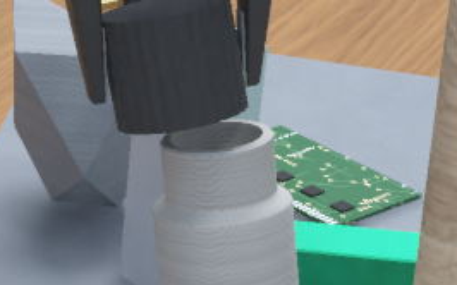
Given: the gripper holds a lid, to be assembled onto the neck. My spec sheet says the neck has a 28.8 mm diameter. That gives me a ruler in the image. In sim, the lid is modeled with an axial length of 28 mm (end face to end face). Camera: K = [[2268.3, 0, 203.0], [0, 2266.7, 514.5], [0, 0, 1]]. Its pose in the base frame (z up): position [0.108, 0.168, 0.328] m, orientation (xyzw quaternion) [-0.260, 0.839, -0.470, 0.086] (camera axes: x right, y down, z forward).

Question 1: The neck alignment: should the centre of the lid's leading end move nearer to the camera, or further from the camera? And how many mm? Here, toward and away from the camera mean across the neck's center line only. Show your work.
Leading end at (182, 117), neck at (216, 135)
Gap along the axis ≈ 7.4 mm
Pushed straight on, it lands at (185, 145)
Its miss has a component of 7.2 px nearer to the camera
Scale that way ≈ 1.2 px/mm
Offset = 7.2 / 1.2 = 6.0 mm
Final answer: further, 6.0 mm
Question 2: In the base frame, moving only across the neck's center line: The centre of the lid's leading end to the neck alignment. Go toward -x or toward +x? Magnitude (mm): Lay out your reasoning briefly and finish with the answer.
Move to the right ≈ 7.9 mm, along [-0.82, -0.54, 0.18]
Move further from the camera ≈ 6.0 mm, along [0.53, -0.84, -0.12]
x: 7.9 × -0.82 + 6.0 × 0.53 = -3.3 mm
Final answer: -x, 3.3 mm
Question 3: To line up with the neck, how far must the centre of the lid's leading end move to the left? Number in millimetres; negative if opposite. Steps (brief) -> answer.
Leading end at (182, 117), neck at (216, 135)
Gap along the axis ≈ 7.4 mm
Pushed straight on, it lands at (185, 145)
Its miss has a component of 31.6 px to the left
Scale that way ≈ 3.98 px/mm
Offset = 31.6 / 3.98 = 7.9 mm
Final answer: -7.9
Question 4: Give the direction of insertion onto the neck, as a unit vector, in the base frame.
[-0.21, 0.00, -0.98]
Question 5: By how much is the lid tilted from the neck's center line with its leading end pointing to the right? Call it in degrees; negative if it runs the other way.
+5
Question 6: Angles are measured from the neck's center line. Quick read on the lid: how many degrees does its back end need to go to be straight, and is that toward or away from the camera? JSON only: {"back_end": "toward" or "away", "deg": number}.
{"back_end": "toward", "deg": 5}
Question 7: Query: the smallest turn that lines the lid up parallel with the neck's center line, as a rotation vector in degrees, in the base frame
[-2, -7, 0]
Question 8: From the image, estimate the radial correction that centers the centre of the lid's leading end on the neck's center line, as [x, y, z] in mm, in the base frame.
[-3.3, -9.3, 0.7]
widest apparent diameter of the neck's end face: 109 px
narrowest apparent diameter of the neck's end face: 33 px
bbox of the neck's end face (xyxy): [162, 119, 270, 153]
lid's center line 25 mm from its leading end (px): (165, 17)
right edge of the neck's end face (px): (270, 130)
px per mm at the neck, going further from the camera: 1.2
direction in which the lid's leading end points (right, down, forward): [0.17, 0.92, 0.36]
